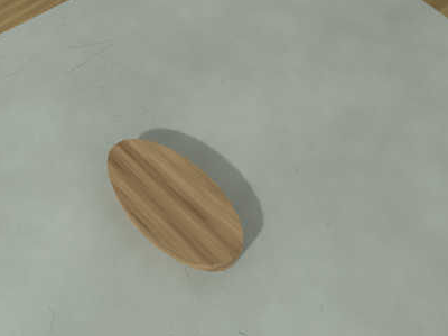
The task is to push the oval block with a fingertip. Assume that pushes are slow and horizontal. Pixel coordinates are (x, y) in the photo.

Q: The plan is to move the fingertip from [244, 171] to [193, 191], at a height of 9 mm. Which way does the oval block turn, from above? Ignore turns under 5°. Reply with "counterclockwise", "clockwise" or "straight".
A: straight
